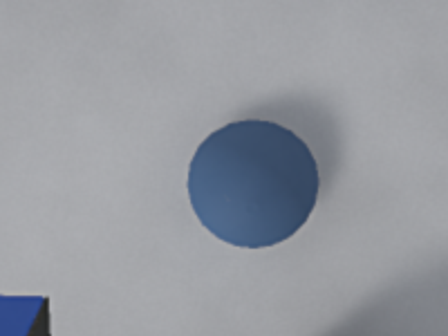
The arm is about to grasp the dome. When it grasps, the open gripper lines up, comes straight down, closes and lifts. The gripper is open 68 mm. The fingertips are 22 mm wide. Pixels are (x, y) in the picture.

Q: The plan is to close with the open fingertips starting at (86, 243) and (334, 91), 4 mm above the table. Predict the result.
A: It's held firmly, and lifts cleanly.
